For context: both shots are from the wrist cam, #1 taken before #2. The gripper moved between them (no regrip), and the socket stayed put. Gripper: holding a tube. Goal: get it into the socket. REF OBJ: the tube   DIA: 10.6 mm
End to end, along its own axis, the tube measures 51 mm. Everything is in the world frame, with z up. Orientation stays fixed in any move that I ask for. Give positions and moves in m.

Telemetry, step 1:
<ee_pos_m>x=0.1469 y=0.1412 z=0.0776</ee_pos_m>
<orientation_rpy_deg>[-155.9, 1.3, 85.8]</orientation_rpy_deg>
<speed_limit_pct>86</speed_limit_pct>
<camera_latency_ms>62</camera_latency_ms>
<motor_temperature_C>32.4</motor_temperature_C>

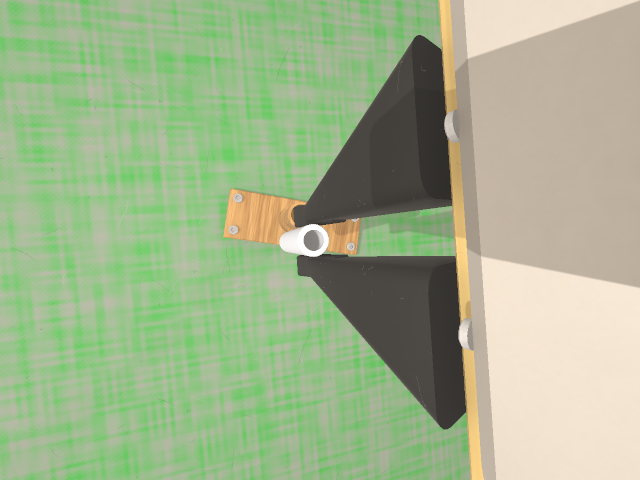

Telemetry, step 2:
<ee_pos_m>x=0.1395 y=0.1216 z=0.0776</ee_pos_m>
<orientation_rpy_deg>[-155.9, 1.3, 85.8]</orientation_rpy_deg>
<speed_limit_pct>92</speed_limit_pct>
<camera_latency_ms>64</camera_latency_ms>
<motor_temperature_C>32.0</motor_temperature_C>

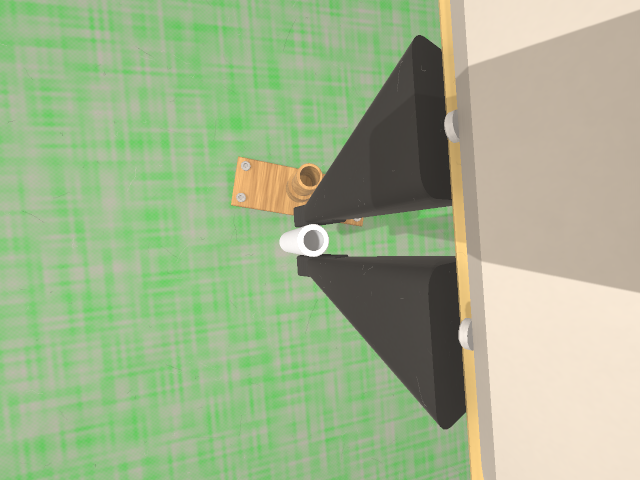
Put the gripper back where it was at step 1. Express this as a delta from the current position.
x=0.0074 y=0.0196 z=0.0000
